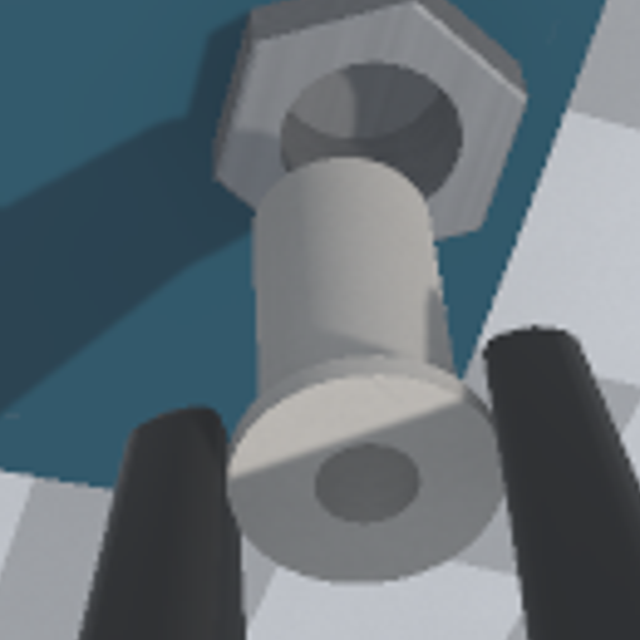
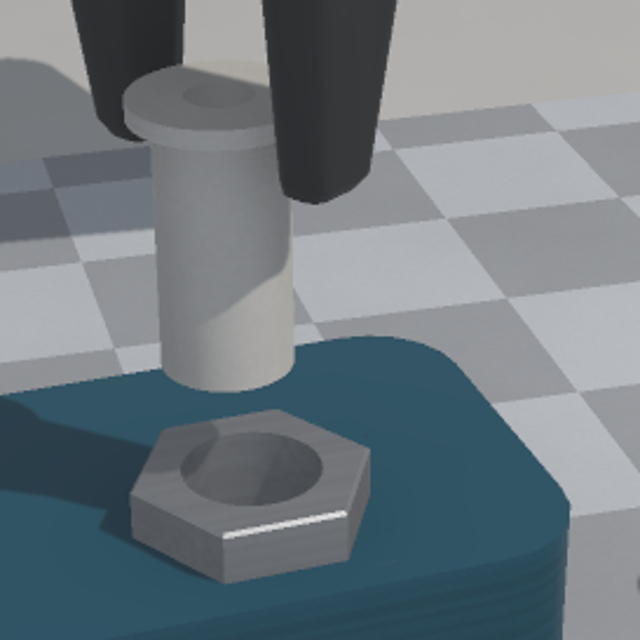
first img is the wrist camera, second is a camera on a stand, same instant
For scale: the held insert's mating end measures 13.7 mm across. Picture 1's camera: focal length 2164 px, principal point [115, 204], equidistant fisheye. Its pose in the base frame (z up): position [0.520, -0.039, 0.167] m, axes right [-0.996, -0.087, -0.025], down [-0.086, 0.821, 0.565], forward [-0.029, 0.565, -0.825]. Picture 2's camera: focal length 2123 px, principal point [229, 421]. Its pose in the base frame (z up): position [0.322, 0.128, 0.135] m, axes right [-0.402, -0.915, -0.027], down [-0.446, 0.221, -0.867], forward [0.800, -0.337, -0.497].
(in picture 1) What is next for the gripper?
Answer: Shift the held insert 3 mm right. Then slide it straight in.
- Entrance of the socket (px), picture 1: [371, 141]
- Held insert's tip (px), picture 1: [341, 232]
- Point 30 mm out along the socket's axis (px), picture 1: [402, 376]
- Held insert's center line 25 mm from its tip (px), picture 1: [363, 448]
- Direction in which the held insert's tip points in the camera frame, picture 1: [0.02, -0.57, 0.82]
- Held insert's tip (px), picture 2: [227, 359]
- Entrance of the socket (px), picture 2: [251, 468]
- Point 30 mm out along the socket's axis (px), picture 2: [245, 202]
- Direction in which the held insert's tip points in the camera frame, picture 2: [0.03, 0.87, 0.50]
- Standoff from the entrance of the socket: 12 mm
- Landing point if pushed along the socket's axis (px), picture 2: [230, 457]
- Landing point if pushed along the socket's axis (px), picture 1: [332, 149]
